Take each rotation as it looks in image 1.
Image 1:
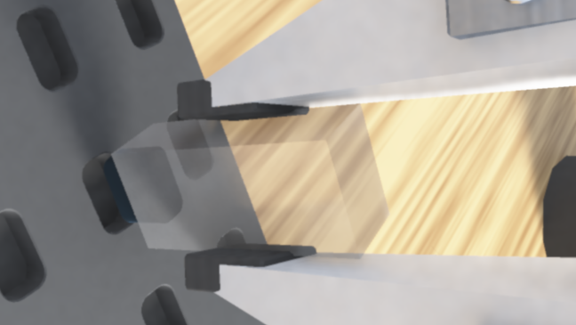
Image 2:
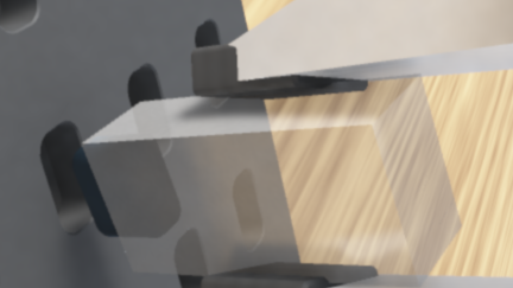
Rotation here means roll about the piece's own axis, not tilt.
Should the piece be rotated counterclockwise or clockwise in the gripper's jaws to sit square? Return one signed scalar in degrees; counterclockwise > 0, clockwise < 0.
-26.2

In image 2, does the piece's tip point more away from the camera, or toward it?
Away
